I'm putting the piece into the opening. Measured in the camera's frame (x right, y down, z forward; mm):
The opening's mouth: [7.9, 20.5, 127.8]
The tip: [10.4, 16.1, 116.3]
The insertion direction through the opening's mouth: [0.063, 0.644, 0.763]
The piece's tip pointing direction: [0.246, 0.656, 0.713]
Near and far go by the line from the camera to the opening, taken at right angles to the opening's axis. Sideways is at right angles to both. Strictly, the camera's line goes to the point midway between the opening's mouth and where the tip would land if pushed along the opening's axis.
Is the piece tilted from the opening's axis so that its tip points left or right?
Right
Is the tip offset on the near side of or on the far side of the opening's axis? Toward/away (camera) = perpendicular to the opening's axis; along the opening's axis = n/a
Near side
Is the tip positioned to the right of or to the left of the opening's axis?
Right
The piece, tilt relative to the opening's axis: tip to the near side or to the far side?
Near side
